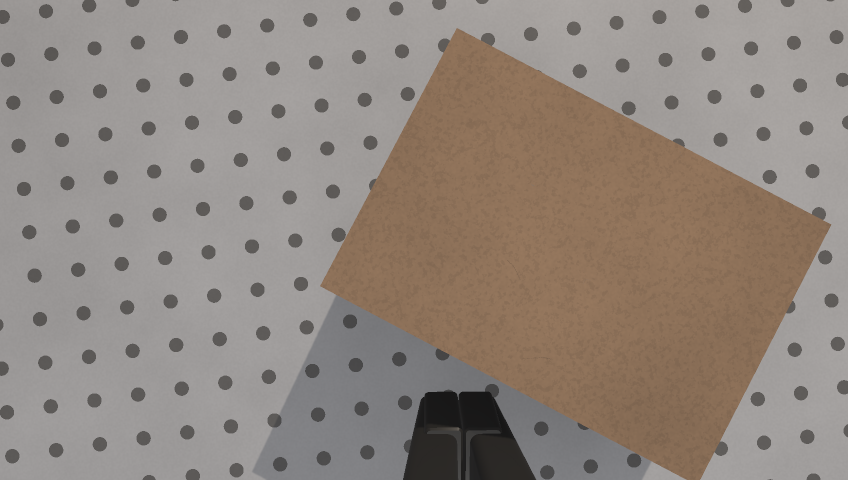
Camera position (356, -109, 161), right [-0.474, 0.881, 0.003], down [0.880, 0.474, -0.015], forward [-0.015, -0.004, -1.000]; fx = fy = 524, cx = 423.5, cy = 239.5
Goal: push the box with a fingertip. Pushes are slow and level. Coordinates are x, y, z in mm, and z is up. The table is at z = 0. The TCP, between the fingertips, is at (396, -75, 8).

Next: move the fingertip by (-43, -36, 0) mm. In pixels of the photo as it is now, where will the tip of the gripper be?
(419, 233)

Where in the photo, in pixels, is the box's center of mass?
(555, 254)

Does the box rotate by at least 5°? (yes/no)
yes
